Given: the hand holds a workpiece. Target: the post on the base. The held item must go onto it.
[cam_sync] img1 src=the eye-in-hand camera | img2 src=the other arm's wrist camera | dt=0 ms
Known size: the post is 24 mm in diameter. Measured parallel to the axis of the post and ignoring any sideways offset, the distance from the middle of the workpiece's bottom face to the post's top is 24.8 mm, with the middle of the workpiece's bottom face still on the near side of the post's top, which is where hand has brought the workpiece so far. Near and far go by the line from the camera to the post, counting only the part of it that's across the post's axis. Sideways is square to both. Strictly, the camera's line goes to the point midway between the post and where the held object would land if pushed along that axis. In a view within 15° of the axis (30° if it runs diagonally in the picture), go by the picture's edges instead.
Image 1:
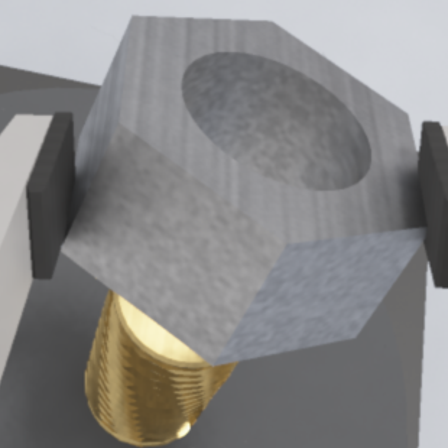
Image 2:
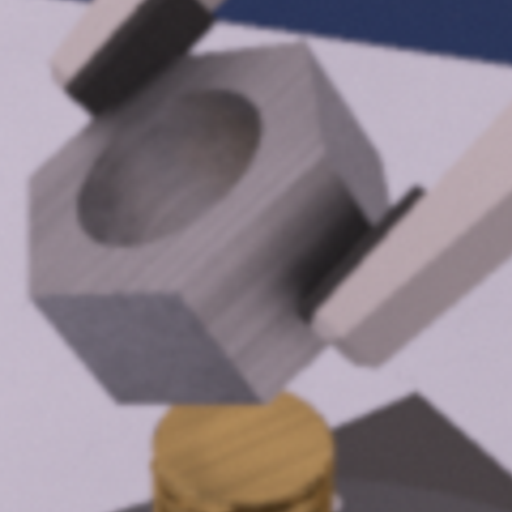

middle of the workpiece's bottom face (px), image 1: [212, 236]
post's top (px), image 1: [191, 290]
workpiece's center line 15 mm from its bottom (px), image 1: [260, 150]
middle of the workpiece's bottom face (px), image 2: [251, 280]
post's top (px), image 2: [241, 437]
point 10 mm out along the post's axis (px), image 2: [240, 375]
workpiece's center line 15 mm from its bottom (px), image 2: [190, 197]
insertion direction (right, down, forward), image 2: [0.04, 0.83, 0.56]
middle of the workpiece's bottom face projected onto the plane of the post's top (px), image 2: [254, 437]
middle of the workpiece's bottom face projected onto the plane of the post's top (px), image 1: [184, 297]
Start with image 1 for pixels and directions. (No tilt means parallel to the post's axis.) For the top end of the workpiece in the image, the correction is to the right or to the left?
left
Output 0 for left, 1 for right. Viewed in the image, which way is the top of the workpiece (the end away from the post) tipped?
1
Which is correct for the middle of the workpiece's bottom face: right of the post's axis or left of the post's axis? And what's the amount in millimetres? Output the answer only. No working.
0.6 mm left
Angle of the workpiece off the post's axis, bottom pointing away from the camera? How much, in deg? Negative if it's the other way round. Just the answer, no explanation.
-28
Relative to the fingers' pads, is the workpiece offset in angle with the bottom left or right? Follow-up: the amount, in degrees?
22° left
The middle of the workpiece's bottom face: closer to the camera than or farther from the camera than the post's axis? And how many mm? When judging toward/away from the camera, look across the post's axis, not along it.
1.5 mm closer
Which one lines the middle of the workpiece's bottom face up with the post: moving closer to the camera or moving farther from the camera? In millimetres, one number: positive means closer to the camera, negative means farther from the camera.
-1.5
